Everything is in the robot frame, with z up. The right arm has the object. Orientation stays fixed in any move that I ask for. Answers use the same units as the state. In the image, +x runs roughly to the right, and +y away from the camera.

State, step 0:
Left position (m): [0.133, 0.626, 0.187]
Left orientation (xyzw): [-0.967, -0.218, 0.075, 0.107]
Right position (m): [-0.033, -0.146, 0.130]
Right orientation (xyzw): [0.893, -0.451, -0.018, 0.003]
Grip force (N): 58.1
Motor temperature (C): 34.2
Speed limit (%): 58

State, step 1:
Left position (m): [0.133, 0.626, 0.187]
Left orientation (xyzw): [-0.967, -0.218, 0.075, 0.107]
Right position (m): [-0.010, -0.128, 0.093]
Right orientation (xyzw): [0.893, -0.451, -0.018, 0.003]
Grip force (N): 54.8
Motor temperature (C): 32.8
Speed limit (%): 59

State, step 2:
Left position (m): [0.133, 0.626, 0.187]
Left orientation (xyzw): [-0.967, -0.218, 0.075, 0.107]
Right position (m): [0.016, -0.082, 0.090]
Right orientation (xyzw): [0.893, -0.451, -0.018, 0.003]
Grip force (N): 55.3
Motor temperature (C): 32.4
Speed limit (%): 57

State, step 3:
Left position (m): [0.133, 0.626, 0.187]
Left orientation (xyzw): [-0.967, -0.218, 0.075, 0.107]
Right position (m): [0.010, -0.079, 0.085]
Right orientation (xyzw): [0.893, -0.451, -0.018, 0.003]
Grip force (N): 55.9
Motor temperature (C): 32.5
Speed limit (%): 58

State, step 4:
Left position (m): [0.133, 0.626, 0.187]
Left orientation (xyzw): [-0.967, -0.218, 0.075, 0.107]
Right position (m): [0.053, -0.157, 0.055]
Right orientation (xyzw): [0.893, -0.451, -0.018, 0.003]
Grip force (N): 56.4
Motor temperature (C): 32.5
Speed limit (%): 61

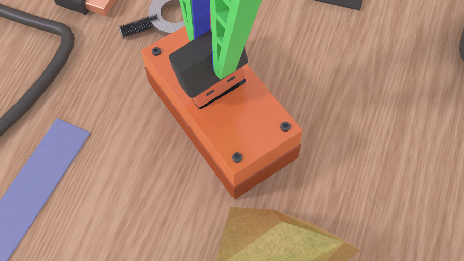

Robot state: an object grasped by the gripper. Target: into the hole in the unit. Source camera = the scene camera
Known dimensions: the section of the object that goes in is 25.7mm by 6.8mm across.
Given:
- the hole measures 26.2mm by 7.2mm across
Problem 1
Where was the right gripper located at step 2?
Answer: [0.016, -0.082, 0.090]
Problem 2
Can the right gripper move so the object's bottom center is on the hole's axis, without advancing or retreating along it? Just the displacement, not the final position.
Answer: [0.000, 0.000, 0.000]
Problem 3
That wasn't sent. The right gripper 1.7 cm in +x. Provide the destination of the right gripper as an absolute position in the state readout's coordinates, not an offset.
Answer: [0.070, -0.157, 0.055]
